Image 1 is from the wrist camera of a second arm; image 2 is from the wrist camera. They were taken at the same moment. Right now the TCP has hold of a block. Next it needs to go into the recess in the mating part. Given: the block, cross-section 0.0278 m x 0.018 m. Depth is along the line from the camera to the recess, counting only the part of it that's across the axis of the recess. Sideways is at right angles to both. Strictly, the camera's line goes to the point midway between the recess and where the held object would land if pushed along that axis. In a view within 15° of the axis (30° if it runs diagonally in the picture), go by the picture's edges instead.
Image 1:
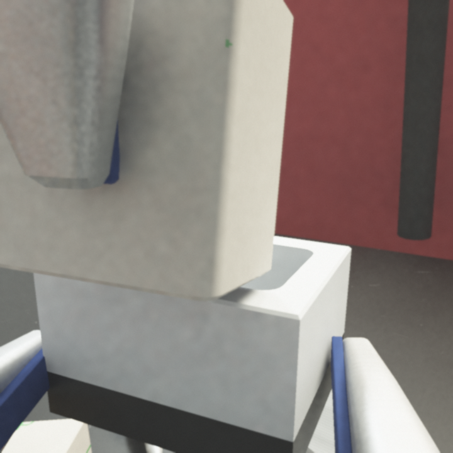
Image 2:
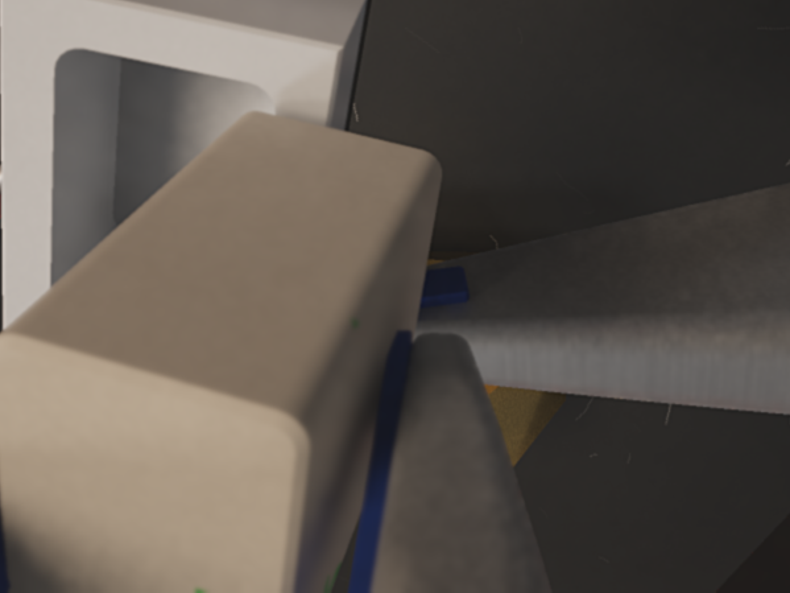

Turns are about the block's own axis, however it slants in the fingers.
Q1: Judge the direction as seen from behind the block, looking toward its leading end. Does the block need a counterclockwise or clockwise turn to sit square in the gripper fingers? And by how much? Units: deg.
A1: 10 degrees counterclockwise
